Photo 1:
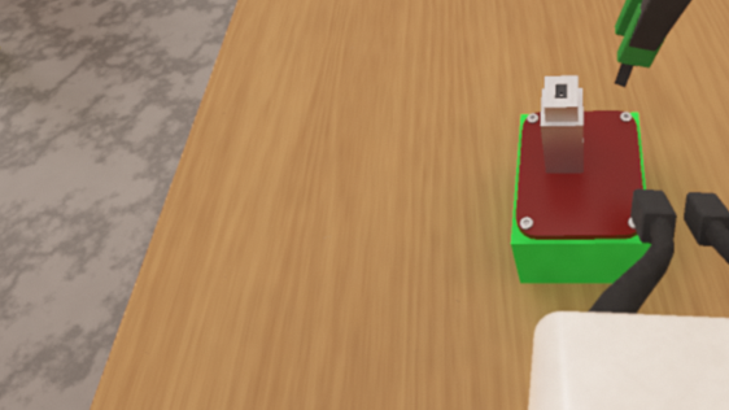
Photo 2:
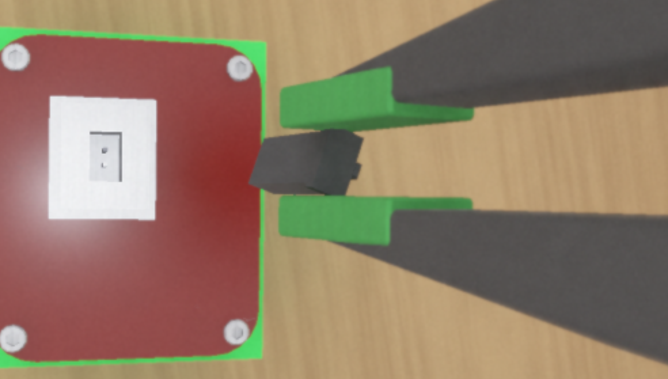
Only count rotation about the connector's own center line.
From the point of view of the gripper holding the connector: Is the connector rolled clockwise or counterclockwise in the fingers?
Clockwise
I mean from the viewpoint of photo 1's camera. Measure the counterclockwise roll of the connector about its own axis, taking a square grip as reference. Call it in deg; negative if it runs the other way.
-20
